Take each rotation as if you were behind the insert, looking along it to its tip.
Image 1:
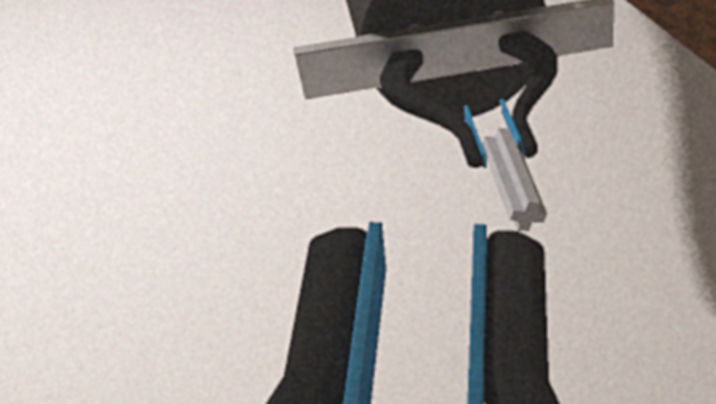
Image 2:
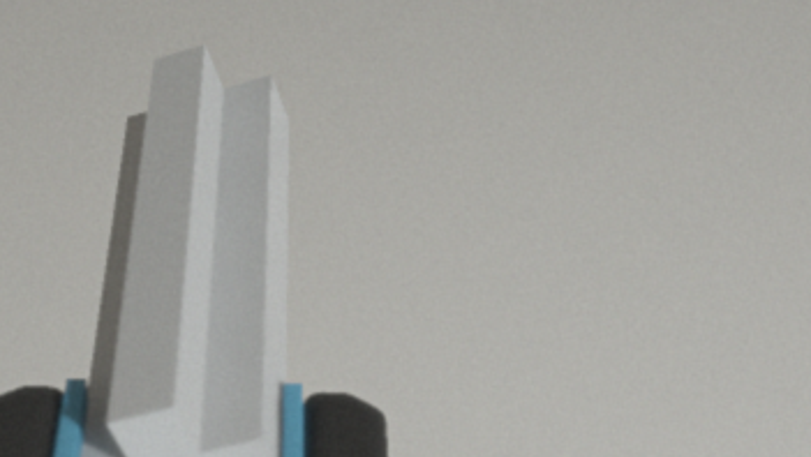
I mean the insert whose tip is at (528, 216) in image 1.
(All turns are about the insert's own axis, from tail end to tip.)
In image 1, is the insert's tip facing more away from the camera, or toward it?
toward

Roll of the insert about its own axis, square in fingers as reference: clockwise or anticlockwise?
anticlockwise
